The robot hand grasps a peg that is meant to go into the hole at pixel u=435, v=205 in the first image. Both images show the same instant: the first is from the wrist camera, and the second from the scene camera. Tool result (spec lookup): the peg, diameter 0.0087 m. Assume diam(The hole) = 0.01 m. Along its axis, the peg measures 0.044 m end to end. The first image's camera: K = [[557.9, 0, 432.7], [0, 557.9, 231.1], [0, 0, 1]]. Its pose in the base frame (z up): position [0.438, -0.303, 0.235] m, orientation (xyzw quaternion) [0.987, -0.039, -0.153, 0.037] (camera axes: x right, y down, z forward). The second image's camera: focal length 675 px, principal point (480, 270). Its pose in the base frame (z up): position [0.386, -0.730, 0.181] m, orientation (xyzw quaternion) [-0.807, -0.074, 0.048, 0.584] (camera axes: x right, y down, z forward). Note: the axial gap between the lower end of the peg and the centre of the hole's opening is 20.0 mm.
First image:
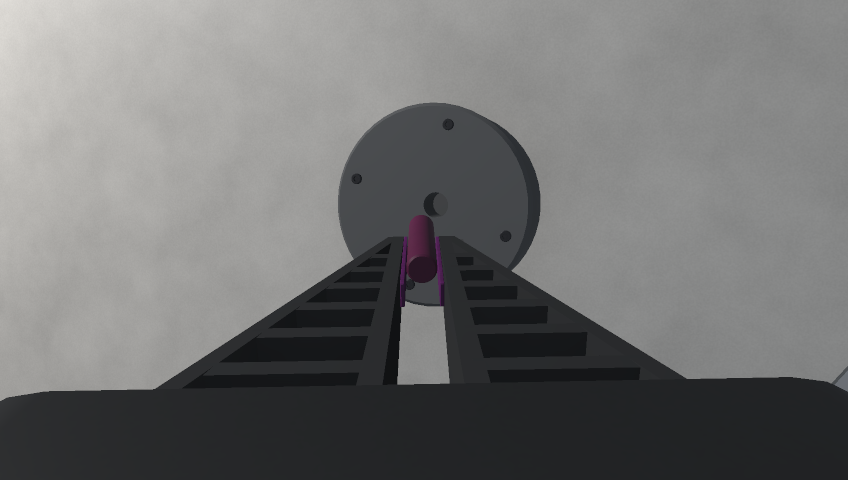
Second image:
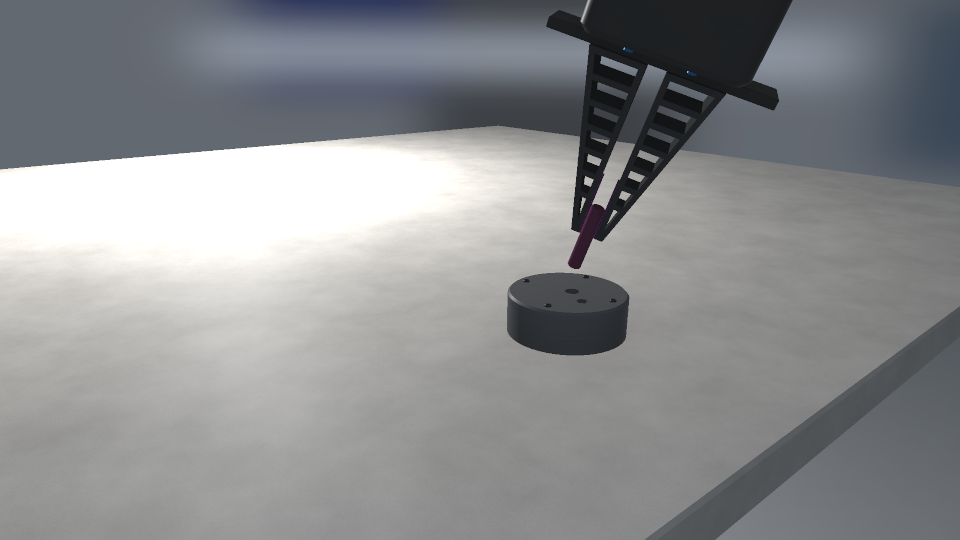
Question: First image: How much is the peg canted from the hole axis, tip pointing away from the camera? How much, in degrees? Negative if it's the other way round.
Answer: 16

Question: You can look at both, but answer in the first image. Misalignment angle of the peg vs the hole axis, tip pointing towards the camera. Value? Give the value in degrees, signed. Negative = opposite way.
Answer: -16

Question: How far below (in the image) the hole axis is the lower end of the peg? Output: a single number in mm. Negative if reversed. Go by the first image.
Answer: 6.7

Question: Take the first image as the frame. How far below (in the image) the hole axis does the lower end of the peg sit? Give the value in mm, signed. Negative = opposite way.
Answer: 6.7

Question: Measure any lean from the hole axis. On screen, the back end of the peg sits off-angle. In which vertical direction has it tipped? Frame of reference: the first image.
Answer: Down
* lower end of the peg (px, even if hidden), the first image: (421, 226)
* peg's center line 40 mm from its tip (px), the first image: (421, 264)
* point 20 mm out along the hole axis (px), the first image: (419, 207)
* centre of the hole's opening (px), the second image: (572, 291)
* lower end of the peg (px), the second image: (573, 265)
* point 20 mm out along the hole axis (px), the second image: (574, 262)
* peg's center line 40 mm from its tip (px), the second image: (595, 213)
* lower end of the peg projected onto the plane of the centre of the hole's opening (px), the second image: (572, 294)
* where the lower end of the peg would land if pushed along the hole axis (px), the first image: (437, 222)

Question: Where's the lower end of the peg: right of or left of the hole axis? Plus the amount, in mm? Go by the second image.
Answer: 0.0 mm
